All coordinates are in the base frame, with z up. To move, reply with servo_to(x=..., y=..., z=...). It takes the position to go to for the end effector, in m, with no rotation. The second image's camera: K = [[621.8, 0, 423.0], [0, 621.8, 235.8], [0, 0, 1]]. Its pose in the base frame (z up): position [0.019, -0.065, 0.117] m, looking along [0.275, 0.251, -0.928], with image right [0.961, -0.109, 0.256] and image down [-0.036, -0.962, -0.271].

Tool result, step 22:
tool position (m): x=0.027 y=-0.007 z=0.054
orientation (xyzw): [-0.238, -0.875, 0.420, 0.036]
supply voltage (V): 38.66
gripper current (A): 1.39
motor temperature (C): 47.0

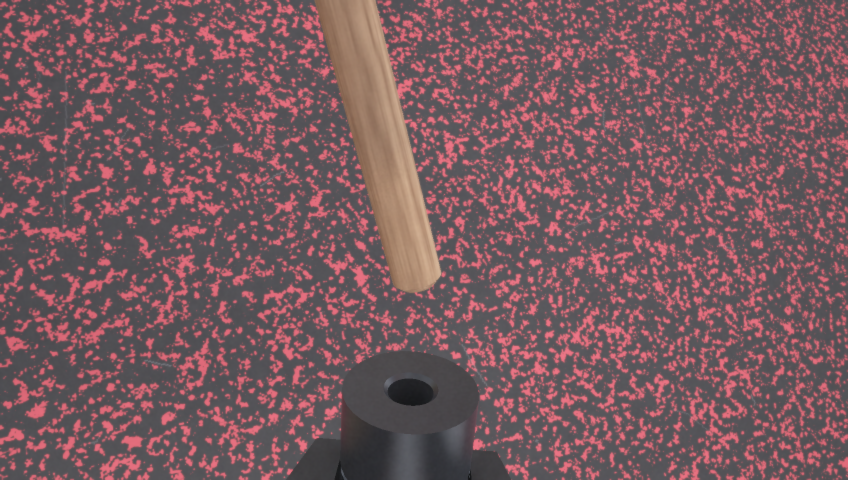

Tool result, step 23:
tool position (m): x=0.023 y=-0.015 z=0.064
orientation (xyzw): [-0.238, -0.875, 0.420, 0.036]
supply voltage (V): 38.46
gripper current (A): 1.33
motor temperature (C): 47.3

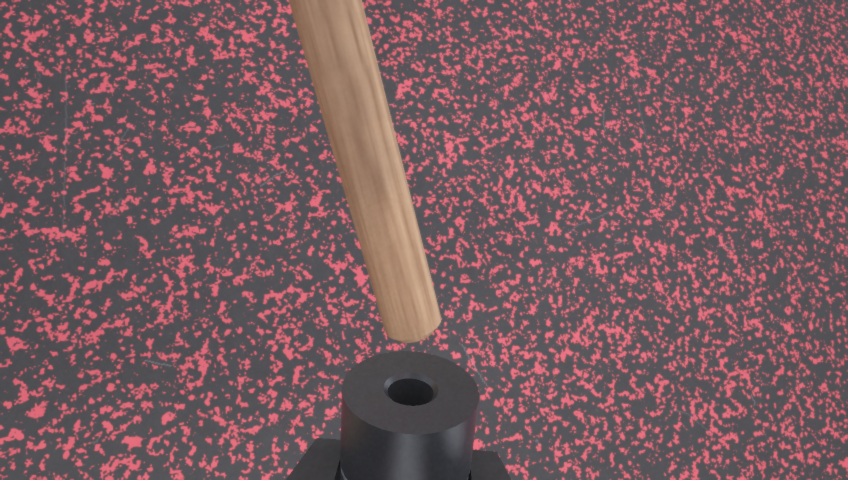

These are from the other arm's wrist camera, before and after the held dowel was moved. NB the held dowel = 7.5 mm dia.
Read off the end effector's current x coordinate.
0.023
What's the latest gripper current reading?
1.33 A
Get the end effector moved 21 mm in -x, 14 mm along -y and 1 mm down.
servo_to(x=0.002, y=-0.029, z=0.063)
